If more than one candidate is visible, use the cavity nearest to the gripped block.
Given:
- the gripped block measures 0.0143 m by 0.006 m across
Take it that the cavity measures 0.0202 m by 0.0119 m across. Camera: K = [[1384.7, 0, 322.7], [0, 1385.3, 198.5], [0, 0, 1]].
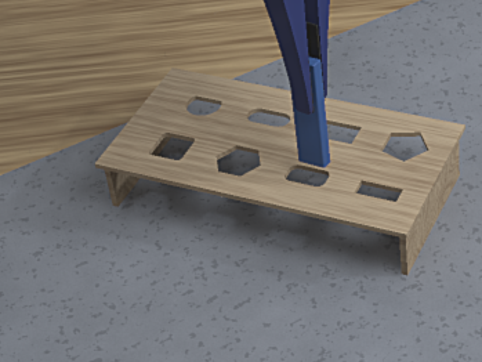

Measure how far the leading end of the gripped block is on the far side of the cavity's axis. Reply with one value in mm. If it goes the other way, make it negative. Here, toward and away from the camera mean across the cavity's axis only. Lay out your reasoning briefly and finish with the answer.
Bottom at (314, 162), cavity at (307, 175)
Gap along the axis ≈ 8.9 mm
Pushed straight in, it lands at (316, 176)
Its miss has a component of 2.3 px closer to the camera
Scale that way ≈ 1.4 px/mm
Offset = 2.3 / 1.4 = 1.6 mm
=> -1.6

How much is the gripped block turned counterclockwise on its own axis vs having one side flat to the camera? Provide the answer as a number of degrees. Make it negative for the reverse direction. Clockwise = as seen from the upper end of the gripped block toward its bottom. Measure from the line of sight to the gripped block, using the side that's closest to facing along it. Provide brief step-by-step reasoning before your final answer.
Across its bottom, its midline runs from (301, 158) to (327, 165)
Square to the camera, that would run from (299, 163) to (330, 160)
So it's rolled about 35° clockwise
=> -35

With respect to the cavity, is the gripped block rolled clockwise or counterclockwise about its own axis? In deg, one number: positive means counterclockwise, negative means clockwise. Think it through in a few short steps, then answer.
Across its bottom, its midline runs from (301, 158) to (327, 165)
Matched to the cavity, that would run from (300, 159) to (329, 164)
So it's rolled about 8° clockwise
=> -8

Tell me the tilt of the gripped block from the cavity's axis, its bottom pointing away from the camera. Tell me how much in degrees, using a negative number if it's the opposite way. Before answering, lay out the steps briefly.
If it were straight, the gripped block would be seen about 50° from end-on
It's seen about 57° from end-on
Its upper end leans 57 - 50 = 7° farther from the camera, so its bottom points closer to the camera
=> -7

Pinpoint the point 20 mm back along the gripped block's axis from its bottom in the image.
(310, 124)

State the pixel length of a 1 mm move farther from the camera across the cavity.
1.4

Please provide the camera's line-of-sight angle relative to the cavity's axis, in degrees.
50 degrees

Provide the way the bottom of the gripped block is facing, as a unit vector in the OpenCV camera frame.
[0.09, 0.82, 0.56]

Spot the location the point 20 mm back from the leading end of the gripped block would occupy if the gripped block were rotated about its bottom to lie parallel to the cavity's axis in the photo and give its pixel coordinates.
(311, 127)

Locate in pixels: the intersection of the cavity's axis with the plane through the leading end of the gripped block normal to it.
(305, 160)
